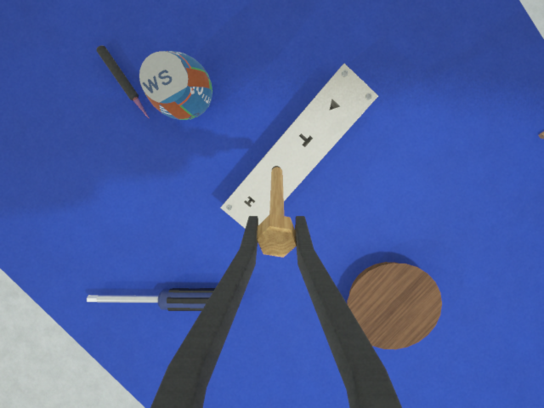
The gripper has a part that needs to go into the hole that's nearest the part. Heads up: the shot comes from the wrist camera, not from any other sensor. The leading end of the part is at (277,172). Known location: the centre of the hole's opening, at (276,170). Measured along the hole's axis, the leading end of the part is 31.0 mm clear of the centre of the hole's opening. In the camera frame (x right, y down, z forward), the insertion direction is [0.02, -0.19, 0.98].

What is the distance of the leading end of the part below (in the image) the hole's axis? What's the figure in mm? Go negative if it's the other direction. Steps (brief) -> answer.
Tip at (277,172), hole at (276,170)
Gap along the axis ≈ 31.0 mm
Pushed straight in, it lands at (277,169)
Its miss has a component of 1.5 px toward the top of the picture
Scale that way ≈ 1.22 px/mm
Offset = 1.5 / 1.22 = 1.2 mm
Final answer: -1.2
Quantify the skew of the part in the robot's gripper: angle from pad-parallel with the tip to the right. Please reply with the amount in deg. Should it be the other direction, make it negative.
0
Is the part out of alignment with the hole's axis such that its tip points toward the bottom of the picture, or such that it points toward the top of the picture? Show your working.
Tip at (277,172)
50 mm back along its center line: (276,209)
If it were straight, that would be at (276,179)
The difference has a component of 31.0 px toward the bottom of the picture
At about 1.76 px/mm, that's 31.0 / 1.76 = 17.6 mm
Its rear end leans asin(17.6 / 50) = 21° that way, so its tip points toward the top of the picture
Final answer: Up
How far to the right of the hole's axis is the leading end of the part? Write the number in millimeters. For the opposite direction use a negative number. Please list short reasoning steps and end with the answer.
Tip at (277,172), hole at (276,170)
Gap along the axis ≈ 31.0 mm
Pushed straight in, it lands at (277,169)
Its miss has a component of 0.8 px to the right
Scale that way ≈ 1.21 px/mm
Offset = 0.8 / 1.21 = 0.7 mm
Final answer: 0.7
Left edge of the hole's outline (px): (271,170)
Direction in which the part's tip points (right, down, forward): [0.02, -0.52, 0.85]
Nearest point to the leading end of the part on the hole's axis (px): (276,174)
